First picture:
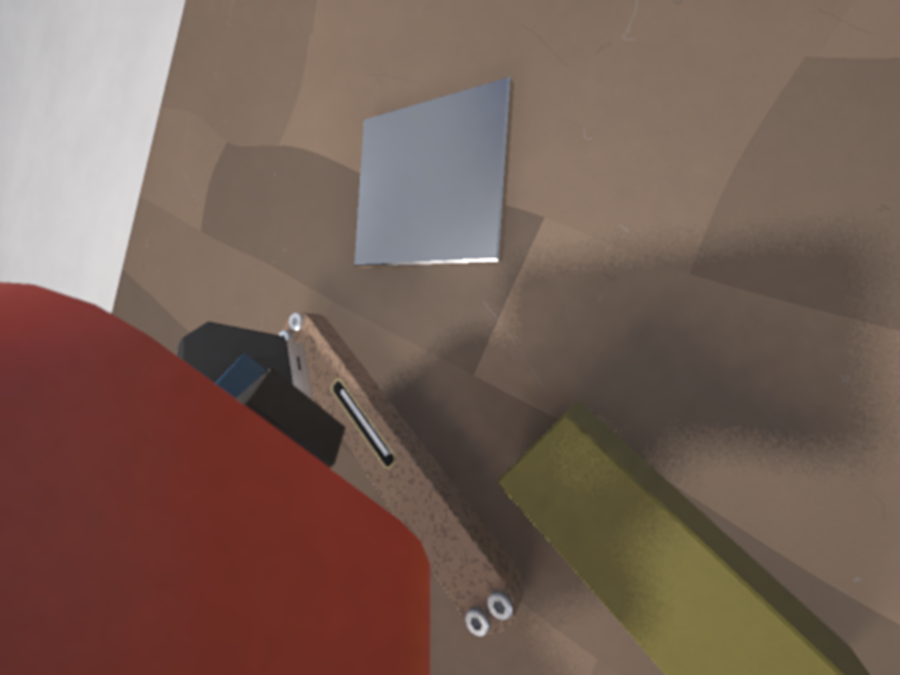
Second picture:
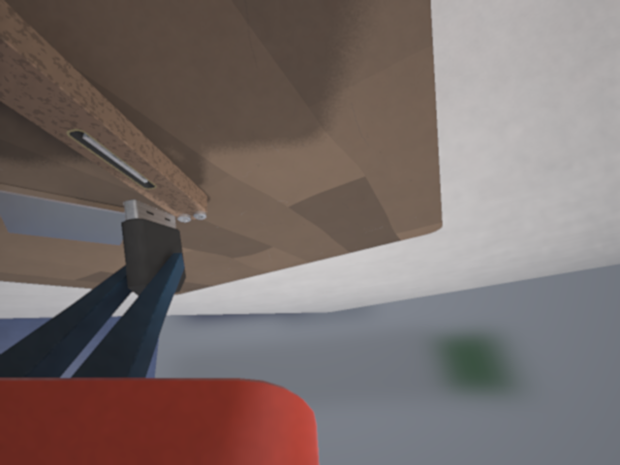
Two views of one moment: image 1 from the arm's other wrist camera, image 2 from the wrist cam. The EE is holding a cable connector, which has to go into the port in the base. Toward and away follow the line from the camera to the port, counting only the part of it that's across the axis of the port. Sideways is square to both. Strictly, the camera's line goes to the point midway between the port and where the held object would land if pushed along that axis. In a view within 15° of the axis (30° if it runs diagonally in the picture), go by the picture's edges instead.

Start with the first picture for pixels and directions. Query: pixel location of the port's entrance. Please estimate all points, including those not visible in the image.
[361, 421]
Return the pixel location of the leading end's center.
[307, 387]
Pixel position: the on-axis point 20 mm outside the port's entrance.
[317, 434]
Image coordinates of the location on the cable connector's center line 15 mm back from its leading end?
[263, 383]
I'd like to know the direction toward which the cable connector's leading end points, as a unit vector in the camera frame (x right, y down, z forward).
[0.67, 0.20, 0.71]
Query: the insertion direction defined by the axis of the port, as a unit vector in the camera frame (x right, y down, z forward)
[0.49, 0.03, 0.87]
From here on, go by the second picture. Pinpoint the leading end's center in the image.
[152, 209]
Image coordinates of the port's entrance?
[118, 164]
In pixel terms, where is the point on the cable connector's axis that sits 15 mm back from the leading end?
[157, 243]
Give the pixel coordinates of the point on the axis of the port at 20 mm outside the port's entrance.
[108, 210]
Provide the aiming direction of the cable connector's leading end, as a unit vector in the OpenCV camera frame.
[-0.19, -0.97, 0.12]
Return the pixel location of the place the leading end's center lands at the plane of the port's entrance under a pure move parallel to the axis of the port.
[155, 188]
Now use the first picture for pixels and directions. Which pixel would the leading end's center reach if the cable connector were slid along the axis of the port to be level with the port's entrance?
[331, 384]
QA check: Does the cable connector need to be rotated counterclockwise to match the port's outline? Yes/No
Yes
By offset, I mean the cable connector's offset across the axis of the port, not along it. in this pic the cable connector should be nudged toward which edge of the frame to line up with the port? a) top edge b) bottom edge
b
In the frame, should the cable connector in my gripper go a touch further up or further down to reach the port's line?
down
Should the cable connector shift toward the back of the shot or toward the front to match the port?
Toward the front
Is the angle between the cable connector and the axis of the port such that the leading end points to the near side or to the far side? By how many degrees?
11° to the near side
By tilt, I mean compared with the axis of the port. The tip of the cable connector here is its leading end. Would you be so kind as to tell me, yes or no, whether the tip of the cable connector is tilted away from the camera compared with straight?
No
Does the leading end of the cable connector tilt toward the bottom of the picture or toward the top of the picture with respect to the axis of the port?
Down
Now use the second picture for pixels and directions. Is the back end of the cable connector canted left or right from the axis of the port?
Right
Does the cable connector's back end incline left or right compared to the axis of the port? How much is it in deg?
14° right
